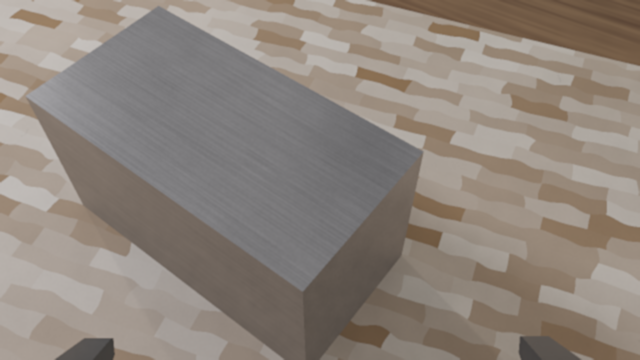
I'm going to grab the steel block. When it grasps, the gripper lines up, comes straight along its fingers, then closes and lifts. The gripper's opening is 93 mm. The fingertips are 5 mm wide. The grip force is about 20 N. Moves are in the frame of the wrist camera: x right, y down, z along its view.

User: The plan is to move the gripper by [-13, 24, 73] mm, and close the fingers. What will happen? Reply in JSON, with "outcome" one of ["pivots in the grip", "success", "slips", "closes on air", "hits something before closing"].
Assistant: {"outcome": "slips"}

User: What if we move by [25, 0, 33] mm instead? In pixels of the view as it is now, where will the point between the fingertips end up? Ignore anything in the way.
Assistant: [406, 313]

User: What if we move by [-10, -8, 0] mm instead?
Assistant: [273, 311]

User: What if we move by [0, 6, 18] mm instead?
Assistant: [317, 348]
